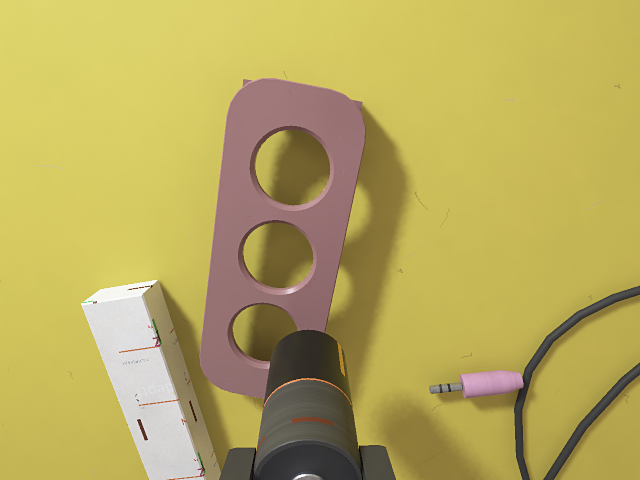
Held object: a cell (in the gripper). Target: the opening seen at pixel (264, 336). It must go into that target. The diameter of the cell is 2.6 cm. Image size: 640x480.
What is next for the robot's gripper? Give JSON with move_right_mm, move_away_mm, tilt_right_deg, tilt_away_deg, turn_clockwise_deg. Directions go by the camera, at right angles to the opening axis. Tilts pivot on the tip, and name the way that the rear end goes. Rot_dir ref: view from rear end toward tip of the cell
{"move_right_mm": -17.9, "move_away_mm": 5.8, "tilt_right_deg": -5, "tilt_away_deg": 1, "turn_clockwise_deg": 0}
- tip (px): (308,362)
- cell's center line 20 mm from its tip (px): (308,400)
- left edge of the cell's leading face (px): (271,355)
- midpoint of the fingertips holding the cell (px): (307,455)
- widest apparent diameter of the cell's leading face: 75 px
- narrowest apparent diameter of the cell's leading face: 65 px
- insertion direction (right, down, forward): [0.06, -0.29, 0.95]
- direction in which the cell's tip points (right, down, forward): [-0.03, -0.29, 0.96]
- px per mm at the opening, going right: 2.6
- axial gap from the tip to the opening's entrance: 18.8 mm
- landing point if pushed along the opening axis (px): (312,335)
